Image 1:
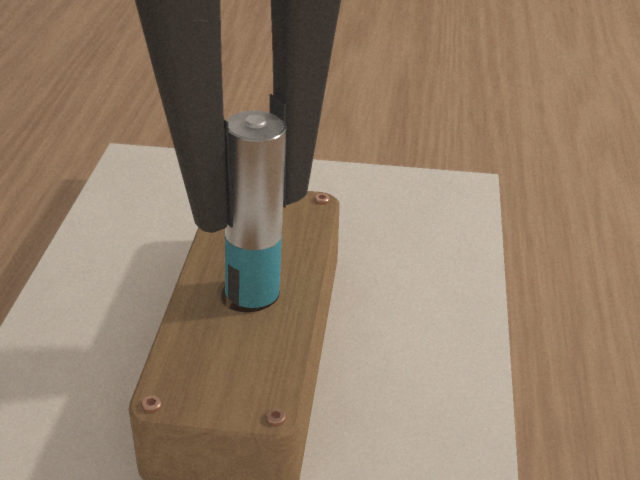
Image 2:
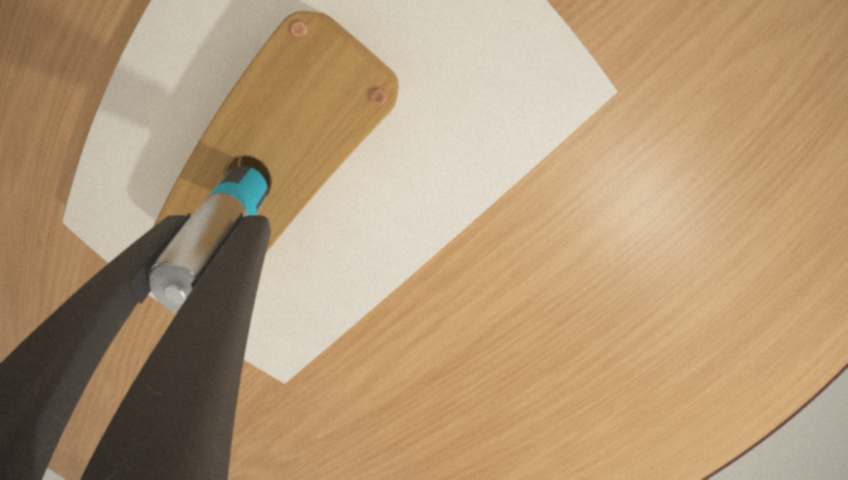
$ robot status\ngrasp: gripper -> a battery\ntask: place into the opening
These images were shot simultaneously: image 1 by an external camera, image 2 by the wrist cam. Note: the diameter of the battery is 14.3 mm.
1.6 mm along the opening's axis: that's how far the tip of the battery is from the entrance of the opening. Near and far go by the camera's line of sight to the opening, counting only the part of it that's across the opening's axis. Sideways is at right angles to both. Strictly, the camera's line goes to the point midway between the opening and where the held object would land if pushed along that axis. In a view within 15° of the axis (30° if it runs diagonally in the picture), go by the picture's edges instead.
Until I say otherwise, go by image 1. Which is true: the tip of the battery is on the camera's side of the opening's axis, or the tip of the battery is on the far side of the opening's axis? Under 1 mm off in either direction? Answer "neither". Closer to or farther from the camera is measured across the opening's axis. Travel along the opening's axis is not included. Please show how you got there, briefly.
Image 1: tip at (252, 291), opening at (248, 291)
Image 2: tip at (245, 187), opening at (246, 179)
Let g be the gap along the axis, d the offset away from image 1's camera, and s the offset to the right in image 1
s ≈ 1.0 mm
In image 1 it looks 0.1 mm out along the axis: 0.77 g + 0.64 d = 0.1
In image 2 it looks 2.0 mm out along the axis: 0.52 g - 0.82 d - 0.26 s = 2.0
Solving: g = 1.6 mm, d = -1.8 mm
Answer: camera's side
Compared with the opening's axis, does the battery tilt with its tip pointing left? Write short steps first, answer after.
Tip at (252, 291)
50 mm back along its center line: (255, 124)
If it were straight, that would be at (246, 124)
The difference has a component of 8.6 px right
At about 4.35 px/mm, that's 8.6 / 4.35 = 2.0 mm
Its back end leans asin(2.0 / 50) = 2° that way, so its tip points left
Answer: yes
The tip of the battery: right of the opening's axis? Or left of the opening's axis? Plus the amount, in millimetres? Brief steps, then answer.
Tip at (252, 291), opening at (248, 291)
Gap along the axis ≈ 1.6 mm
Pushed straight in, it lands at (252, 295)
Its miss has a component of 3.7 px right
Scale that way ≈ 3.79 px/mm
Offset = 3.7 / 3.79 = 1.0 mm
Answer: 1.0 mm right
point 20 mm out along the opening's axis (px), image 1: (246, 230)
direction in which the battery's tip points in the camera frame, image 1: [-0.06, 0.80, 0.59]
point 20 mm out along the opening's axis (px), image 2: (221, 208)
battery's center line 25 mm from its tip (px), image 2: (216, 229)
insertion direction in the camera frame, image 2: [-0.05, -0.50, 0.86]
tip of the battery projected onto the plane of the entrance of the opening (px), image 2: (247, 185)
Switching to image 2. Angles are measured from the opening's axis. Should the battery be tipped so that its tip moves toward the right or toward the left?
Its tip should move toward the right.
